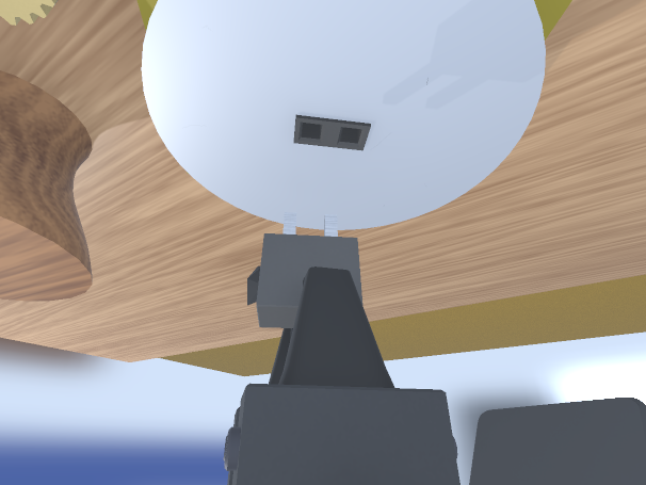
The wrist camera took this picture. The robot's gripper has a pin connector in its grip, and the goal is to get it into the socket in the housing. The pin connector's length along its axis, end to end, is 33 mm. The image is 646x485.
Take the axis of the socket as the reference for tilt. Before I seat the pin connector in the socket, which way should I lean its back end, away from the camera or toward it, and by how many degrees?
Away from the camera, by 6 degrees.
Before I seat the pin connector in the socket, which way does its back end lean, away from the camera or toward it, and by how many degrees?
Toward the camera, by 6 degrees.
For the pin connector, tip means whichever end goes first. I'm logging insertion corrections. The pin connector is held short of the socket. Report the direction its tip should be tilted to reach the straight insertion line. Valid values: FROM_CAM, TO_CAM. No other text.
TO_CAM
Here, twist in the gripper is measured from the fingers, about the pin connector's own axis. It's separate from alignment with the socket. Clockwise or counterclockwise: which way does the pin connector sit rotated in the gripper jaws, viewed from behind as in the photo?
Counterclockwise
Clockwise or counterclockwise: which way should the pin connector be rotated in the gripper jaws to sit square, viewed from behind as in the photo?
Clockwise
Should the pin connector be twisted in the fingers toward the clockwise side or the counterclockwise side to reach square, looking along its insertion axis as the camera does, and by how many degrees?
the clockwise side, 9 degrees
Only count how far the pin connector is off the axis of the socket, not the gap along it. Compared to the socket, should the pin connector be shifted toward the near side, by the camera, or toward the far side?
Toward the near side, 12 mm.
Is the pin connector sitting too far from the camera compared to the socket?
Yes
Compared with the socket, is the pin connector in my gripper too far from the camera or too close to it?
It's too far from the camera.
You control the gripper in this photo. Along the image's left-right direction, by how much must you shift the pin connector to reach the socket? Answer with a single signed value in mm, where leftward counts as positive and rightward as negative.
-6 mm
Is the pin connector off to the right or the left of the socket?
It's off to the left.
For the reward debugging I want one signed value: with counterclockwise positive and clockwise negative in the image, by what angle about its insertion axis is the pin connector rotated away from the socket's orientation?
3°
